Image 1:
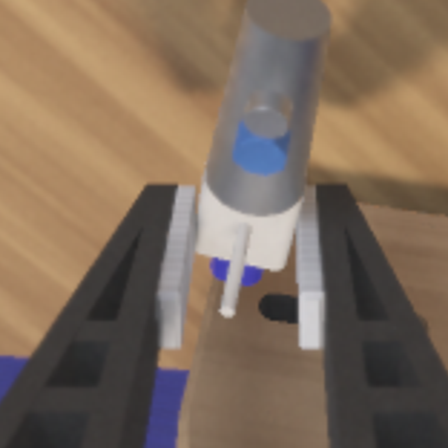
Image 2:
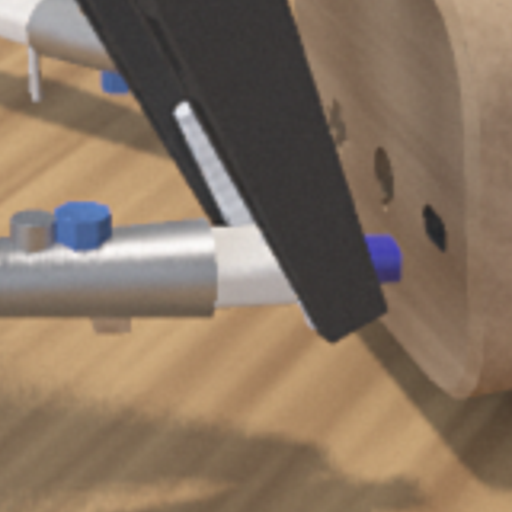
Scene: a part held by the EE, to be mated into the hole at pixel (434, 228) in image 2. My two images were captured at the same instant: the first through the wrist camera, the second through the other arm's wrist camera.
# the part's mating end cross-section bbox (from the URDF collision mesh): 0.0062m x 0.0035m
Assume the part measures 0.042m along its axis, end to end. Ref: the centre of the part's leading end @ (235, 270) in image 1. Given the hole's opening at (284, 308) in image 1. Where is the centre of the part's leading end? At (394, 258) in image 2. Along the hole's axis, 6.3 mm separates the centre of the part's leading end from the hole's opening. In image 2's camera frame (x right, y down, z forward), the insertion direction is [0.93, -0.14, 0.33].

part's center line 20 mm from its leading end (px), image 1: (257, 165)
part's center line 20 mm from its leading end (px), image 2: (182, 269)
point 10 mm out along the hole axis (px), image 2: (336, 246)
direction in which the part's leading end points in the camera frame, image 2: [0.96, -0.02, 0.27]
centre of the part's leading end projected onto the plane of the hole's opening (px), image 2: (457, 247)
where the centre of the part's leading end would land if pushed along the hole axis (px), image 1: (234, 304)
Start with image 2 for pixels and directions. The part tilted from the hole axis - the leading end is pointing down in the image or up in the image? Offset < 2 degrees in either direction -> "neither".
down
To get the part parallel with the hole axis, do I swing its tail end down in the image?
yes
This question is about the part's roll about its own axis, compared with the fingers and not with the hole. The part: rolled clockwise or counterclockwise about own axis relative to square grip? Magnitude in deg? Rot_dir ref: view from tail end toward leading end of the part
9 degrees clockwise
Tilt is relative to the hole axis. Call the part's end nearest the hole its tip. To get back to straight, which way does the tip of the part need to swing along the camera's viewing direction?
Away from the camera
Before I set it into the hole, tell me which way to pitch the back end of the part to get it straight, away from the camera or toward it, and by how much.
Toward the camera by 3°
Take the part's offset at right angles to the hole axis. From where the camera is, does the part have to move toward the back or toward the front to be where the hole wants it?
back
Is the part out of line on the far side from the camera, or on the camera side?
On the camera side, 5.7 mm.
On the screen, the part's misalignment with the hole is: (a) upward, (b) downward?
(b) downward
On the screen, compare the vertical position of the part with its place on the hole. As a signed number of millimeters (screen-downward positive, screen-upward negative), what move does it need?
-2.1 mm
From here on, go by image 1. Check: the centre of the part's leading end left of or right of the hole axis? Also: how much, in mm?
6.0 mm left
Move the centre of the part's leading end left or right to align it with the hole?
right
